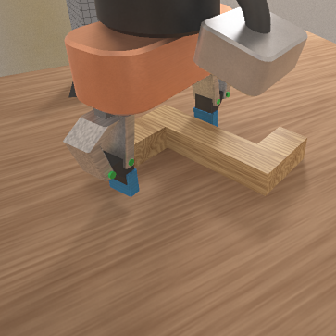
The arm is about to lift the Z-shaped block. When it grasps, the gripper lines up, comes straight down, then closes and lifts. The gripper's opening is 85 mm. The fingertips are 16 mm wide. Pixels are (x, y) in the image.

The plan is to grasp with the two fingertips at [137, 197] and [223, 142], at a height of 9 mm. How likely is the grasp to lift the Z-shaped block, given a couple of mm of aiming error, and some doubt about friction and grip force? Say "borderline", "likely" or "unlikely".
borderline
